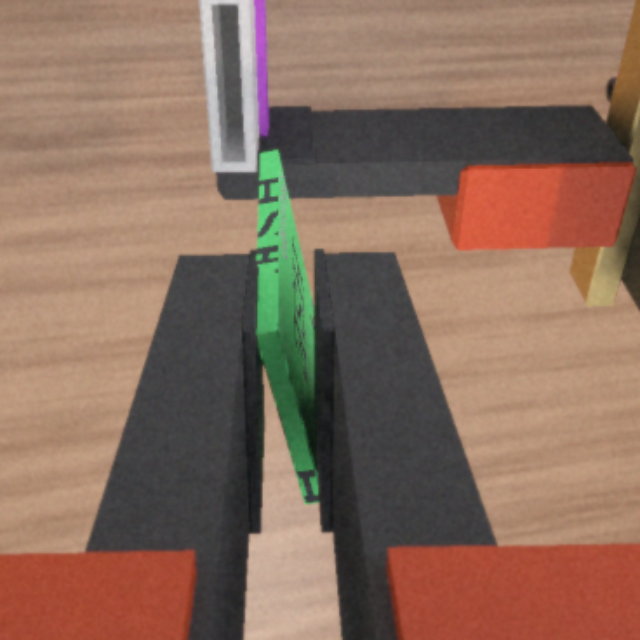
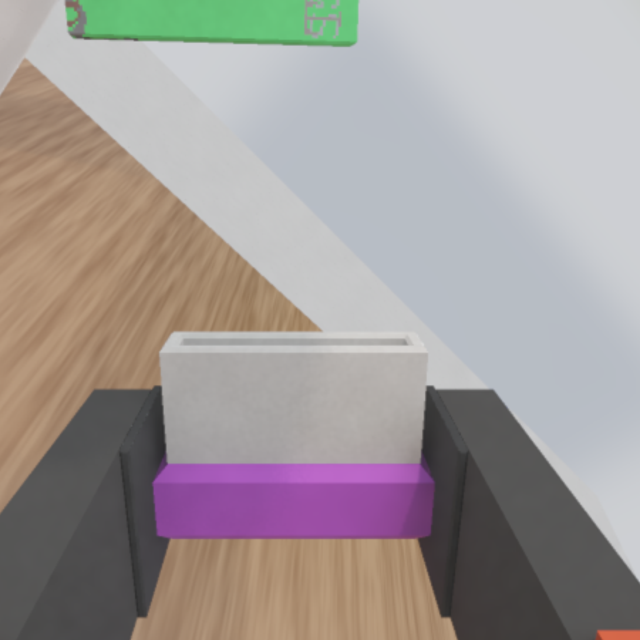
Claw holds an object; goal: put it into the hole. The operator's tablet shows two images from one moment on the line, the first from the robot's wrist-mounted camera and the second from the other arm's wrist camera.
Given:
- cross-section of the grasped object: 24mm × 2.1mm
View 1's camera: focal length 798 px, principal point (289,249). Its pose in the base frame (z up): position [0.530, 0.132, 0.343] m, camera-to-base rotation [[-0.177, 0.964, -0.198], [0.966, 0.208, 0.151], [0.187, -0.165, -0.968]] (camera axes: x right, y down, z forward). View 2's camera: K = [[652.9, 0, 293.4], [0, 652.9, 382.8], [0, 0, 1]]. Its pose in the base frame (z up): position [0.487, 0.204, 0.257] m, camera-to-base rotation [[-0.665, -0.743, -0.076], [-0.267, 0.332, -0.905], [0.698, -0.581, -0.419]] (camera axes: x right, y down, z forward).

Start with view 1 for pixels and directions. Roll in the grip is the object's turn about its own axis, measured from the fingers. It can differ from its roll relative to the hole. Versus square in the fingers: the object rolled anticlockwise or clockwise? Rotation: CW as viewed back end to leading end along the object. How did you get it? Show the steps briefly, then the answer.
Across its leading end, its midline runs from (280,234) to (297,231)
Square in the fingers, that would run from (280,233) to (297,233)
So it's rolled about 10° anticlockwise
=> anticlockwise
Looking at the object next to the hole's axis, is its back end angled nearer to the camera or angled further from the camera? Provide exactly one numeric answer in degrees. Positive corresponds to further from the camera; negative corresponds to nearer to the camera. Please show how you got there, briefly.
If it were straight, the object would be seen about 35° from end-on
It's seen about 34° from end-on
Its back end leans 35 - 34 = 1° nearer to the camera, so its leading end points further from the camera
=> -1
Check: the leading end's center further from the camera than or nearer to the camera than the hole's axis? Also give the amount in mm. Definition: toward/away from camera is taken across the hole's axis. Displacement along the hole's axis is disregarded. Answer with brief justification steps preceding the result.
View 1: leading end at (288,233), hole at (229,89)
View 2: leading end at (217,41), hole at (293,339)
Let g be the gap along the axis, d the offset away from view 1's camera, and s the offset to the right in view 1
s ≈ 9.5 mm
In view 1 it looks 16.4 mm out along the axis: 0.42 g + 0.9 d - 0.08 s = 16.4
In view 2 it looks 25.2 mm out along the axis: 0.96 g + 0.03 d - 0.28 s = 25.2
Solving: g = 28.8 mm, d = 5.6 mm
=> further, 5.6 mm
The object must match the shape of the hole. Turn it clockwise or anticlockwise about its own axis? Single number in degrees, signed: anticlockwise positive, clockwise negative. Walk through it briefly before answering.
Across its leading end, its midline runs from (280,234) to (297,231)
Matched to the hole, that would run from (280,233) to (297,233)
So it's rolled about 10° anticlockwise
=> -10
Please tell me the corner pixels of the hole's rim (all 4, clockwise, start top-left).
(211,5), (237,5), (245,163), (221,164)
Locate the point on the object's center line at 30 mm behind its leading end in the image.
(292,410)
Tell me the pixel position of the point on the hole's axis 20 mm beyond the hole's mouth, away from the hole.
(219,154)
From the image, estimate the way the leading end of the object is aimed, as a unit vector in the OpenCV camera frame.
[-0.01, -0.58, 0.81]
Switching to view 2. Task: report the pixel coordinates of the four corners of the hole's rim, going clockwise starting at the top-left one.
(183,335), (404,335), (410,344), (177,344)
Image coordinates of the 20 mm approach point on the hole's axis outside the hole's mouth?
(293,151)
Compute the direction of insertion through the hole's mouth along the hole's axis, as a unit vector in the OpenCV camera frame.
[0.00, 0.94, 0.34]
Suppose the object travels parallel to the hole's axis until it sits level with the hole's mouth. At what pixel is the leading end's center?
(228,364)
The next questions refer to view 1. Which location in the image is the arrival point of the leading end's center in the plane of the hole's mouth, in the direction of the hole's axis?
(288,127)
